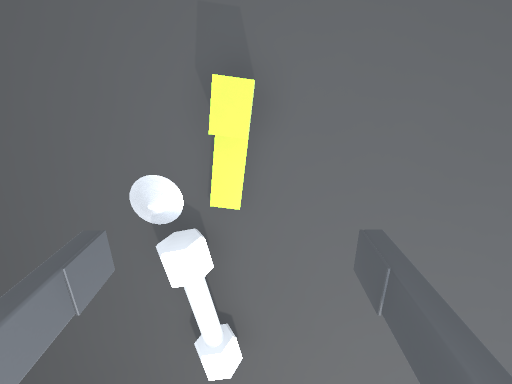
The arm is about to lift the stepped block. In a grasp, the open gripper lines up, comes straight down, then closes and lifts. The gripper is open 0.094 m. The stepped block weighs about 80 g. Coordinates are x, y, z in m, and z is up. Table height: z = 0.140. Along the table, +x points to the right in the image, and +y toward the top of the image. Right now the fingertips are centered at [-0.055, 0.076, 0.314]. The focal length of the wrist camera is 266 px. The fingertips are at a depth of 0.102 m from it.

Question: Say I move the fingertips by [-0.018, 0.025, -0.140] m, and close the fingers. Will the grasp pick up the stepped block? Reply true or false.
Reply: true
